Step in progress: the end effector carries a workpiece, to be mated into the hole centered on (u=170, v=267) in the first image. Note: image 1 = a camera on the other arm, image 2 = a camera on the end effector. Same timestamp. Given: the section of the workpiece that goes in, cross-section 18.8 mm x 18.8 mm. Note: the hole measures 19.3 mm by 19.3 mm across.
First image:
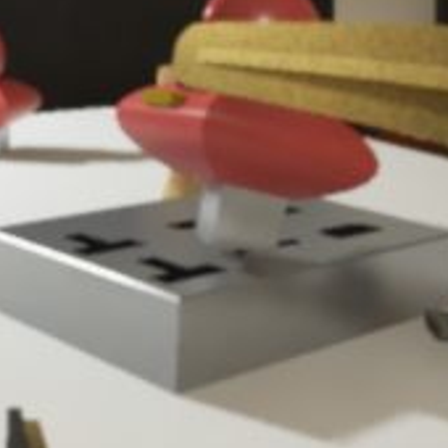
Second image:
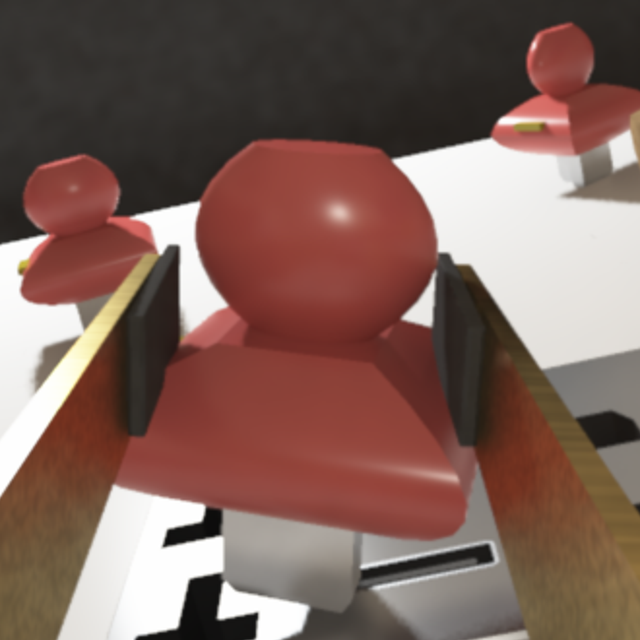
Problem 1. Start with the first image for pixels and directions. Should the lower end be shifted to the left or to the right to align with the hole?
Left
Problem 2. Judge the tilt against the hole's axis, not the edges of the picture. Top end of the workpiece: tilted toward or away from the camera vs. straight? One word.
away
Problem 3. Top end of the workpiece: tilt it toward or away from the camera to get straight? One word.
toward
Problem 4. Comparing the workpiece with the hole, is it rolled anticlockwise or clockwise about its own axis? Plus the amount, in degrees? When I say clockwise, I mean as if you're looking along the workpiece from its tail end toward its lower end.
14 degrees clockwise
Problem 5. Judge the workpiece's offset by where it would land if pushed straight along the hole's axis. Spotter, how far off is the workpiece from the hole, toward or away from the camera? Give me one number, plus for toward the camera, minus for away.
-12 mm
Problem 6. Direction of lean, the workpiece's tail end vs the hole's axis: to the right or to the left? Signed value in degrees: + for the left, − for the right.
-11
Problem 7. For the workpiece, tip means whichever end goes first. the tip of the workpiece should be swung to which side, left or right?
right
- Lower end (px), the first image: (222, 244)
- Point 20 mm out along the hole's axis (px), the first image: (172, 183)
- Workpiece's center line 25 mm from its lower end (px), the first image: (244, 143)
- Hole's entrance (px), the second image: (199, 611)
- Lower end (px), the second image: (302, 571)
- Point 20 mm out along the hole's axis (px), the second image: (164, 495)
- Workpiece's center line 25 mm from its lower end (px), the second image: (307, 417)
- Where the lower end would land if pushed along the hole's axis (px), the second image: (307, 589)
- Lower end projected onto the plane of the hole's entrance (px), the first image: (222, 256)
